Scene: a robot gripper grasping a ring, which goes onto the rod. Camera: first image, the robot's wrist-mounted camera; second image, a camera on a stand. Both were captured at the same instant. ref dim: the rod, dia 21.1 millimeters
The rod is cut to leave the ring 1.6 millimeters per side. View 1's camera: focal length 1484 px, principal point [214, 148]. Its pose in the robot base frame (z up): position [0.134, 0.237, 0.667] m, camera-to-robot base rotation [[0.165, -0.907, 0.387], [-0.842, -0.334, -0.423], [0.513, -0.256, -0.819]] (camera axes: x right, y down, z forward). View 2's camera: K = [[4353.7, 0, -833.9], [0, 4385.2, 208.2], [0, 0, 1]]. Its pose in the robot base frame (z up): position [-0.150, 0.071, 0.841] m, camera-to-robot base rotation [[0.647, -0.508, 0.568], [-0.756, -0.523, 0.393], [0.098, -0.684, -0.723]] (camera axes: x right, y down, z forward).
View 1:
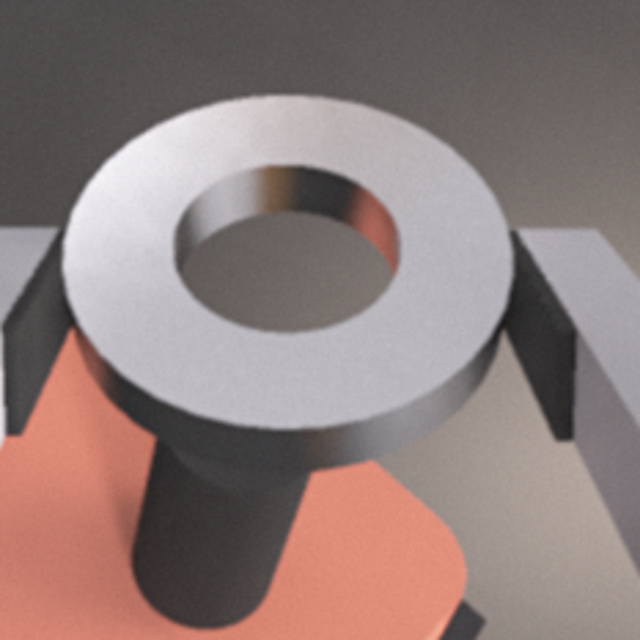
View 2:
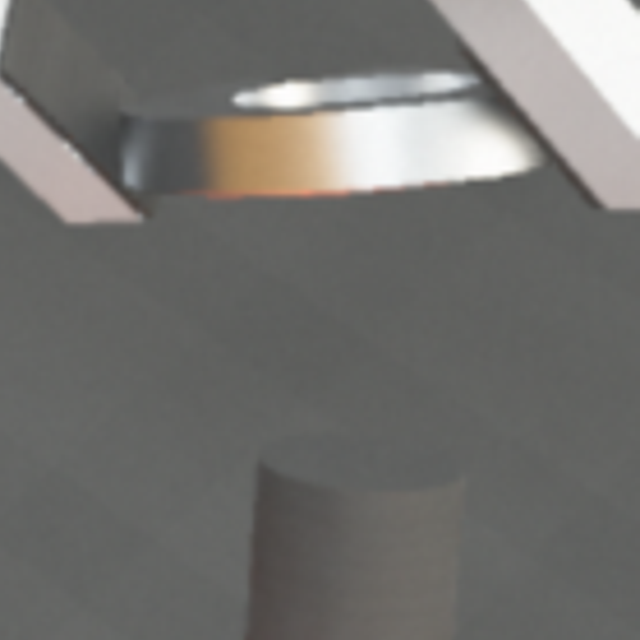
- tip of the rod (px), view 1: [243, 419]
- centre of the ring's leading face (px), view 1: [286, 291]
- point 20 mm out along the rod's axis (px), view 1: [270, 325]
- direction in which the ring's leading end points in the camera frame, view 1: [0.03, 0.72, 0.69]
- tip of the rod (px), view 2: [360, 461]
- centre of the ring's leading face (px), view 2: [360, 164]
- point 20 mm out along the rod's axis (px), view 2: [374, 276]
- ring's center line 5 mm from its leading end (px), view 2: [357, 115]
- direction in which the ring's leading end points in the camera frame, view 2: [0.10, 0.99, 0.09]
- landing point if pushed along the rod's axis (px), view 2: [338, 471]
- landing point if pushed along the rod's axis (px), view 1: [239, 450]
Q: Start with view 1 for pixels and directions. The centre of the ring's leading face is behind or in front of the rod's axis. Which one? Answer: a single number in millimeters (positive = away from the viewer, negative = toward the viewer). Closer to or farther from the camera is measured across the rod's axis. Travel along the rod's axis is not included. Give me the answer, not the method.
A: -5
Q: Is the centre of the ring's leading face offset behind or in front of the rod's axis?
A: in front
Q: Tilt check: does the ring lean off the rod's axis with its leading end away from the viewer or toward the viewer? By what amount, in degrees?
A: 0°
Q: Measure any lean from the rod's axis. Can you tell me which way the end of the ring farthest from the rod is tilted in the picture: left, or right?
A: Left
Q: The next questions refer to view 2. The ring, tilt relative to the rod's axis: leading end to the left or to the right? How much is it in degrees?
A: 8° right
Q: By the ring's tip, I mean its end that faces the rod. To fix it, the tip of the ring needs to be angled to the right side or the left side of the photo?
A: It needs to be angled to the left side.
